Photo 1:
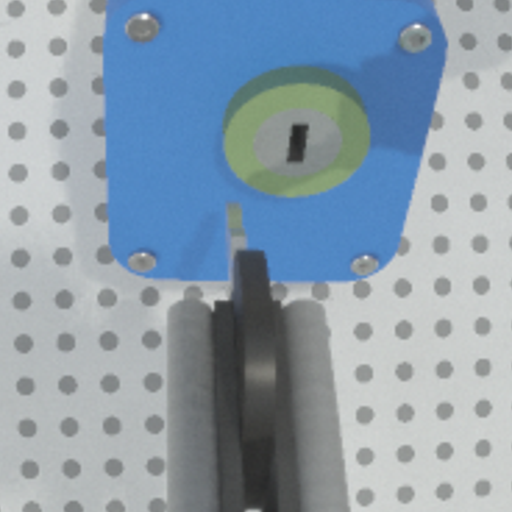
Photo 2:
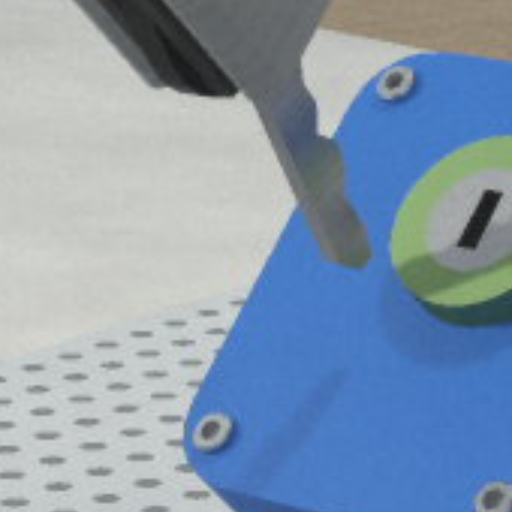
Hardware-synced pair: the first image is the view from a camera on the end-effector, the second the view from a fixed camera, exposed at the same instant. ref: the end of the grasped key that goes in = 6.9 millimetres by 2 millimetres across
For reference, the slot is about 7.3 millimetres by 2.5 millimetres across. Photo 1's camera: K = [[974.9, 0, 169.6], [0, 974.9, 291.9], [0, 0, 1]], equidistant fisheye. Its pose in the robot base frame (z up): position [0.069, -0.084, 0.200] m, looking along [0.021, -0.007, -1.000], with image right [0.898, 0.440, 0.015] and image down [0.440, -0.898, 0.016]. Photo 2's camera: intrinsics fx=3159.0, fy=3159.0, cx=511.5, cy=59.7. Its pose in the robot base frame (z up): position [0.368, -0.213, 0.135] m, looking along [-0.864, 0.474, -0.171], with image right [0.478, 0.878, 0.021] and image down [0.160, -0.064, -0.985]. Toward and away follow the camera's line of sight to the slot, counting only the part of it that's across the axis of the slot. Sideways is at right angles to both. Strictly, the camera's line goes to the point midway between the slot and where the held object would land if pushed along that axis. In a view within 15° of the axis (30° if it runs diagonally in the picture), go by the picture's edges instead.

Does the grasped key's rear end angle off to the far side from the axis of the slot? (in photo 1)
No
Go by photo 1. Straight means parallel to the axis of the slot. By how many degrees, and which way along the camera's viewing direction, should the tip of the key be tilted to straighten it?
16° toward the camera
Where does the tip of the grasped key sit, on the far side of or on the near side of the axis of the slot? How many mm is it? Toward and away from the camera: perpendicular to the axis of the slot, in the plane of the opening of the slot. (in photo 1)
Far side, 8 mm
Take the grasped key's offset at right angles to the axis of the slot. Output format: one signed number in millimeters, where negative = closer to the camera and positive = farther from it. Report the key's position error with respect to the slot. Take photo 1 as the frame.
8
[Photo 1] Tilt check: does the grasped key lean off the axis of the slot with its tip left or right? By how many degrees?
Left, 2 deg
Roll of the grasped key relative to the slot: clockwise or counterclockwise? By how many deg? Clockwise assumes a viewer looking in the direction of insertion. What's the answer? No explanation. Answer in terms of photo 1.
Counterclockwise, 1 deg
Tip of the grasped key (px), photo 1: x=232, y=208
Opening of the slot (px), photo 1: x=297, y=143
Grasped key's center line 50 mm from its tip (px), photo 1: x=253, y=428
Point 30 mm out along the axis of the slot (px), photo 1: x=319, y=299
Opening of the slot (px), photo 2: x=480, y=219
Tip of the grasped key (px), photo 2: x=358, y=262
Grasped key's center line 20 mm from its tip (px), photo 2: x=294, y=117
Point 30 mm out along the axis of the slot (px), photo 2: x=351, y=57
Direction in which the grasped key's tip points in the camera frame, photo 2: [0.30, 0.78, 0.55]
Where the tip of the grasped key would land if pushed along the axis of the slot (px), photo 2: x=374, y=281
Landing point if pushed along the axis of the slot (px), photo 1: x=231, y=190
